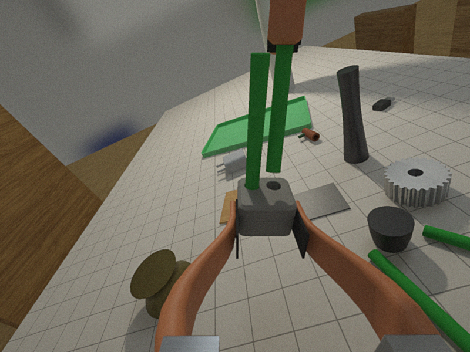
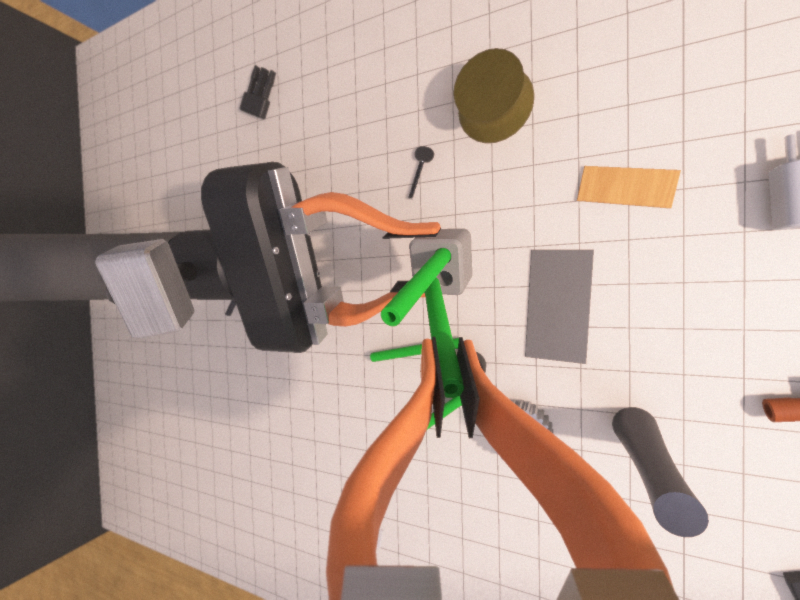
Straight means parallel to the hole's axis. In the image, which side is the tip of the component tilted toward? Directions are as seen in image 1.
Right

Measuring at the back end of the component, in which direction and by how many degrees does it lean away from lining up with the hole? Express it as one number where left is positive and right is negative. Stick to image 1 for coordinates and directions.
+2°

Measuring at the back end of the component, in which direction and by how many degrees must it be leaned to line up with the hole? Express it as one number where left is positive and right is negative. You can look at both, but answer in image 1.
-2°

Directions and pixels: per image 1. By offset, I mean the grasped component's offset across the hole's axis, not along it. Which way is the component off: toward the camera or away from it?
Toward the camera, 4.3 mm.

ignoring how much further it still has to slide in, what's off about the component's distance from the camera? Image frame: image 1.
it's too close

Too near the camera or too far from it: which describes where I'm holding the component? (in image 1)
Too near the camera.

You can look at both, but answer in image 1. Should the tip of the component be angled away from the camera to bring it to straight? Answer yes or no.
yes

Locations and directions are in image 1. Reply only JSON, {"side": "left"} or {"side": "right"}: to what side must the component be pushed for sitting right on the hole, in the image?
{"side": "right"}

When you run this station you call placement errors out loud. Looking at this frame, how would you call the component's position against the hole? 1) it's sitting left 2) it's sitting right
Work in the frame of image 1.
1
